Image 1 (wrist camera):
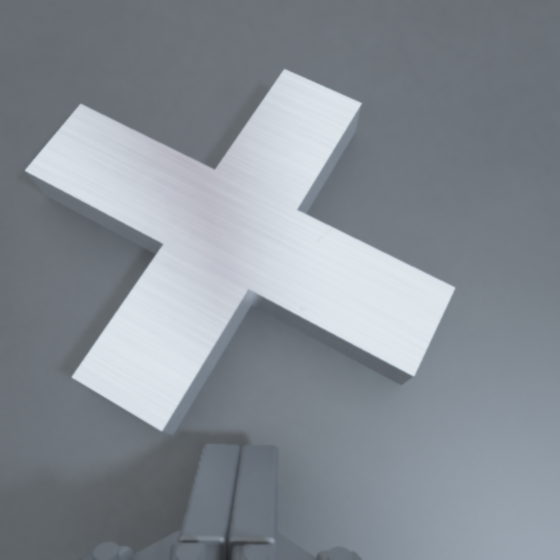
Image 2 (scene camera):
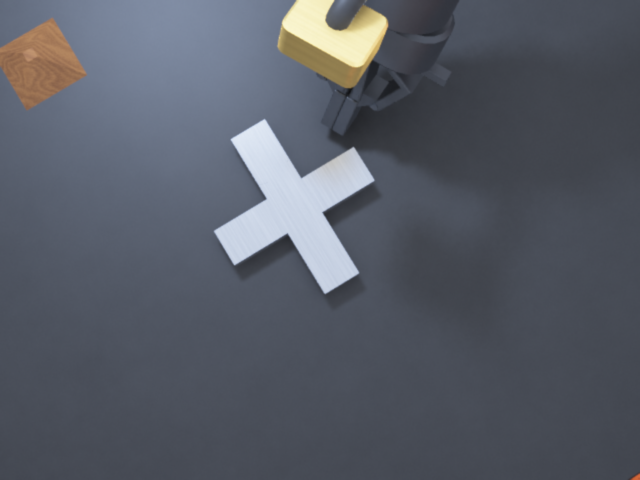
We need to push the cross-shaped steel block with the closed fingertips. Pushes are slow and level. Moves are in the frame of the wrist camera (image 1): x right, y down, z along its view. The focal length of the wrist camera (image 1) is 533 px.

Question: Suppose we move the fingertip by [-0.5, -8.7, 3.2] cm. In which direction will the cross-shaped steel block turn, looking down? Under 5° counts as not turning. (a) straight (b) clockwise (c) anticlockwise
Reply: a

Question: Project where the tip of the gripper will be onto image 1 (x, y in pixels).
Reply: [231, 181]

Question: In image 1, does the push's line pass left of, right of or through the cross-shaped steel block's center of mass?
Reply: Through it

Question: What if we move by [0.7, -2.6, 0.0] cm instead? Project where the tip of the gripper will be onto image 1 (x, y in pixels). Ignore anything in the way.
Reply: [268, 390]

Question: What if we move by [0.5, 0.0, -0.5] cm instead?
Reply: [259, 496]

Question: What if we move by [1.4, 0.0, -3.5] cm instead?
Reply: [300, 559]
